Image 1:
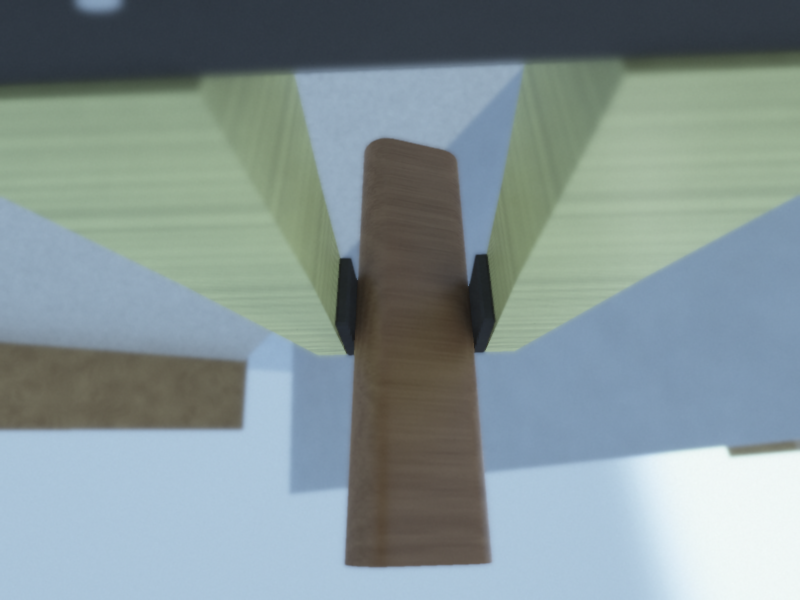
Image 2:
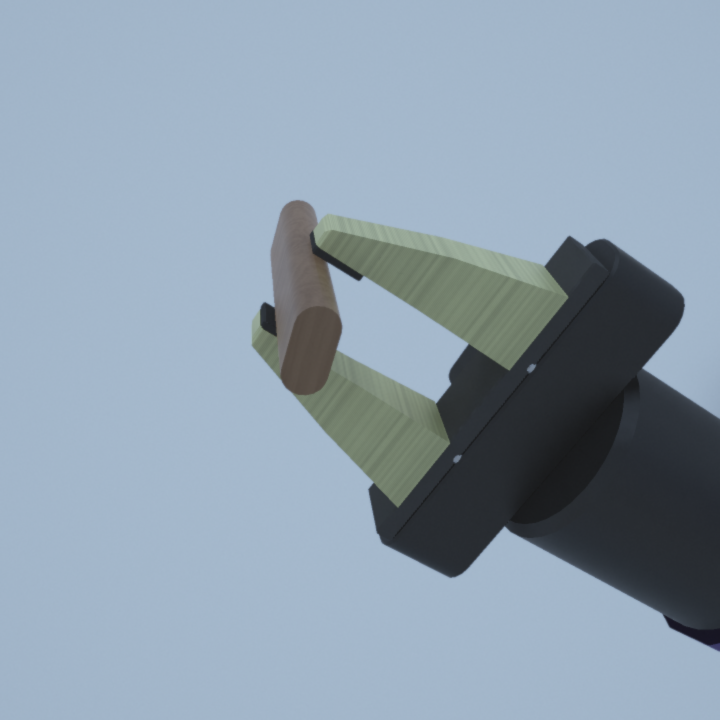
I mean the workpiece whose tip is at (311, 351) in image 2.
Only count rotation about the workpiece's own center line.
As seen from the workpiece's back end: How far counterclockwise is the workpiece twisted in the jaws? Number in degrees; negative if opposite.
-18.4

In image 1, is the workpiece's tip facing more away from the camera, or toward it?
away

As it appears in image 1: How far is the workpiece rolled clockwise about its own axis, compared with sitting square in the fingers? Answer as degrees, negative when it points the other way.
18.4

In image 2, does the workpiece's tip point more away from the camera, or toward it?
toward

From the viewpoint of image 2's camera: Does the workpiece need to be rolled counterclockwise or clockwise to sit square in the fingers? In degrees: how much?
clockwise, 18.4 degrees
